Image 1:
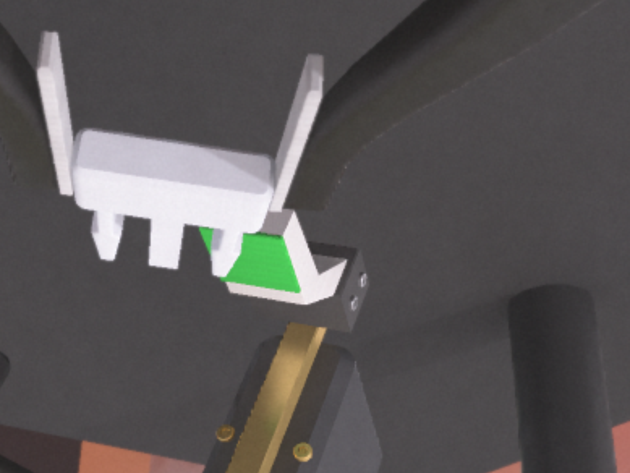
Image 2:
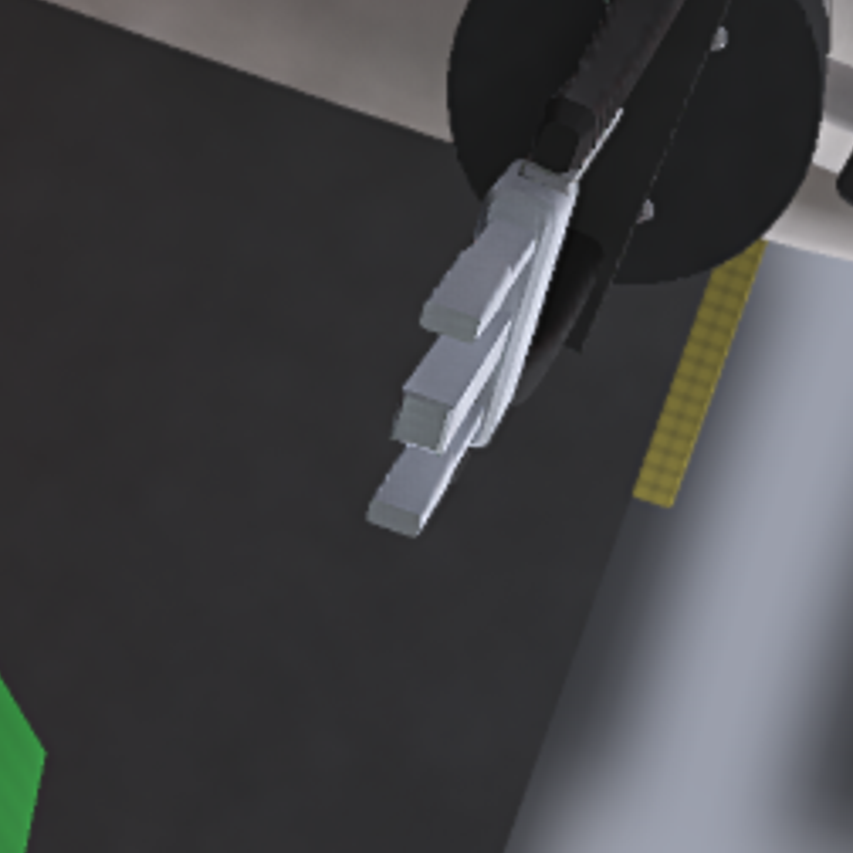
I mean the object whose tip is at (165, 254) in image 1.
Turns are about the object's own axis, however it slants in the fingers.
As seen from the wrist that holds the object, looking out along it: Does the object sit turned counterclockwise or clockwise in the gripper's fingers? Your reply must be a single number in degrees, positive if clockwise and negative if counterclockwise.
4
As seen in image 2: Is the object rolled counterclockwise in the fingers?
Yes
